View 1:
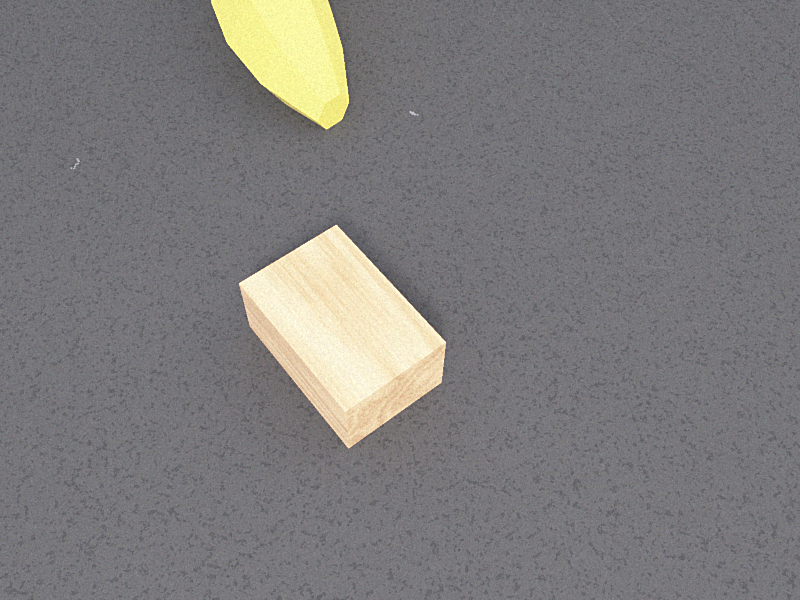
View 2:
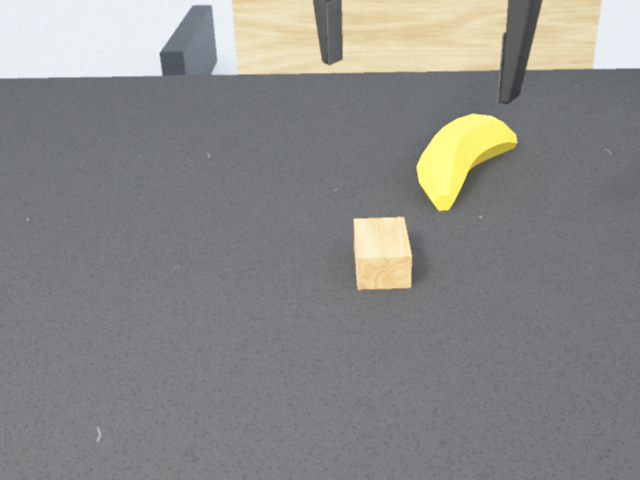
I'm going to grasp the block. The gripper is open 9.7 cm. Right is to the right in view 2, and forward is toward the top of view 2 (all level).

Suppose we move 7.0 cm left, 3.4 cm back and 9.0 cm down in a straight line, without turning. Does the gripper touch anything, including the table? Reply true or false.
false
